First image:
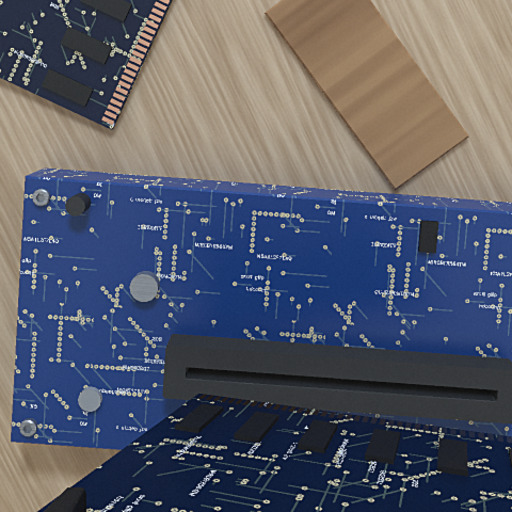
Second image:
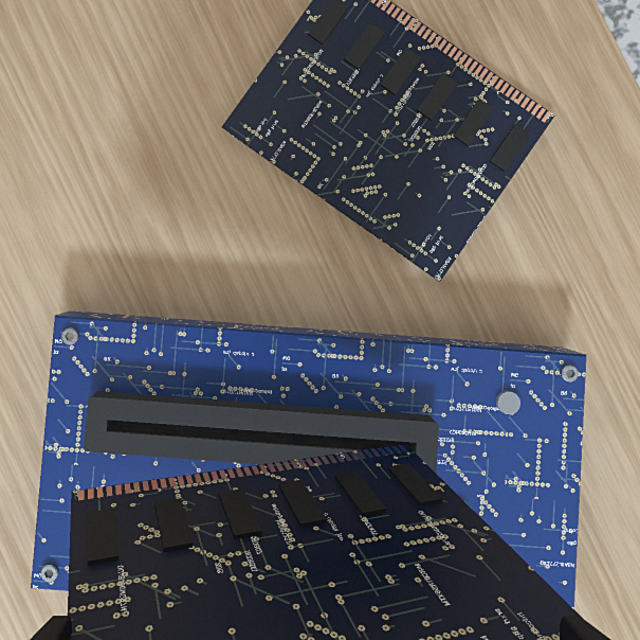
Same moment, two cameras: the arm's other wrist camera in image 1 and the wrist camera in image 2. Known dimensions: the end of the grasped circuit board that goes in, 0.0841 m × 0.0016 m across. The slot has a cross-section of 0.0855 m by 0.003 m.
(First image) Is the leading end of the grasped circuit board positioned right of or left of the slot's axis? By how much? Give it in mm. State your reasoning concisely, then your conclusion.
Leading end at [358, 418], slot at [341, 384]
Gap along the axis ≈ 18.7 mm
Pushed straight in, it lands at [349, 378]
Its miss has a component of 9.1 px right
Scale that way ≈ 3.65 px/mm
Offset = 9.1 / 3.65 = 2.5 mm
Answer: Right, 2.5 mm

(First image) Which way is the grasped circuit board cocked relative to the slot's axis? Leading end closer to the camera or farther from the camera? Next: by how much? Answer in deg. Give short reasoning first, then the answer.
Leading end at [358, 418]
30 mm back along its center line: [334, 472]
If it were straight, that would be at [379, 511]
The difference has a component of 40.2 px closer to the camera
At about 5.05 px/mm, that's 40.2 / 5.05 = 8.0 mm
Its tail end leans asin(8.0 / 30) = 15° that way, so its leading end points farther from the camera
Answer: Farther, 15 degrees

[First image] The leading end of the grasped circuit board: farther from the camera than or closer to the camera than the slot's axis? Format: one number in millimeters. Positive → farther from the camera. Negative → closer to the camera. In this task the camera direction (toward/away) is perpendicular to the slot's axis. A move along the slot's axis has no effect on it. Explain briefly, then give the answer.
The first image: leading end at [358, 418], slot at [341, 384]
The second image: leading end at [252, 468], slot at [261, 437]
Let g be the gap along the axis, d the offset away from the first image's camera, and s the offset to the right in the first image
s ≈ 2.5 mm
In the first image it looks 7.9 mm out along the axis: 0.48 g + 0.87 d - 0.01 s = 7.9
In the second image it looks 7.1 mm out along the axis: 0.29 g - 0.94 d + 0.19 s = 7.1
Solving: g = 18.8 mm, d = -1.3 mm
Answer: -1.3

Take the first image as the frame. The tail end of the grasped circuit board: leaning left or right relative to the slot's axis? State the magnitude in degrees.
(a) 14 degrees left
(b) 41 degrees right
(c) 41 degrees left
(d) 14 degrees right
a

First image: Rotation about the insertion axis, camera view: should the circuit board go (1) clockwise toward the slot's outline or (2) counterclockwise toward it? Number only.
1

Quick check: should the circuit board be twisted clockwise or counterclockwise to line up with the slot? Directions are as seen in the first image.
clockwise
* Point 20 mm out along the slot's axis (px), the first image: [350, 428]
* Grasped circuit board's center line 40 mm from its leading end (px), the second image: [314, 592]
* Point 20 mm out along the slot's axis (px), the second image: [261, 462]
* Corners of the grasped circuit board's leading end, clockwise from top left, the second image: [80, 489], [399, 444], [398, 449], [80, 495]
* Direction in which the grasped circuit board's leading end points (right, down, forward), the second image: [-0.29, -0.17, 0.94]
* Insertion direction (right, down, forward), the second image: [0.00, 0.04, 1.00]
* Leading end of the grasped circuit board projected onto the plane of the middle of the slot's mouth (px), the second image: [253, 443]

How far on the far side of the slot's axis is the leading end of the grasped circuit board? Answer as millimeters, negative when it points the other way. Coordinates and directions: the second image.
1.7
